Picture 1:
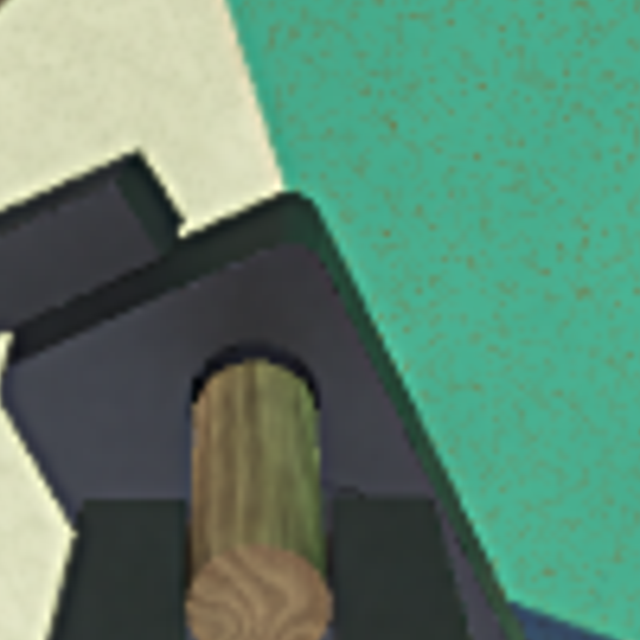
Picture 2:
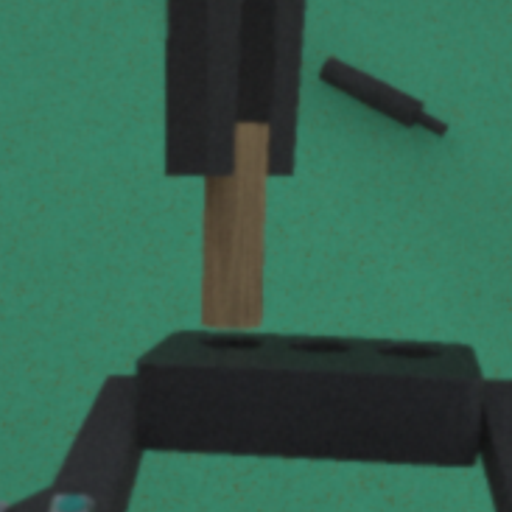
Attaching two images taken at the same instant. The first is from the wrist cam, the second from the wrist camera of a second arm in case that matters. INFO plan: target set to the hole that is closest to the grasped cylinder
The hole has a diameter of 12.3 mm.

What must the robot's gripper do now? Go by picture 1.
It's lined up and straight, so guide it straight in.

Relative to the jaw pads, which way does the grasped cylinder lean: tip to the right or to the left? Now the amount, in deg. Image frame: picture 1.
0.1° left
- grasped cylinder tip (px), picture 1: [255, 417]
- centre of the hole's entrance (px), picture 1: [254, 403]
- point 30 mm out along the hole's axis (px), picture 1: [255, 541]
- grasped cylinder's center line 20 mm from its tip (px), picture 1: [256, 508]
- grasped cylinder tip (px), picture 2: [231, 324]
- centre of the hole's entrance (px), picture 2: [231, 342]
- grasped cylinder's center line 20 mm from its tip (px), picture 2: [234, 221]
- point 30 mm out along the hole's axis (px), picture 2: [235, 188]
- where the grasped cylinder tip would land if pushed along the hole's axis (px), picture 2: [231, 342]
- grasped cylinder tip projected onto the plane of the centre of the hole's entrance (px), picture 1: [255, 402]
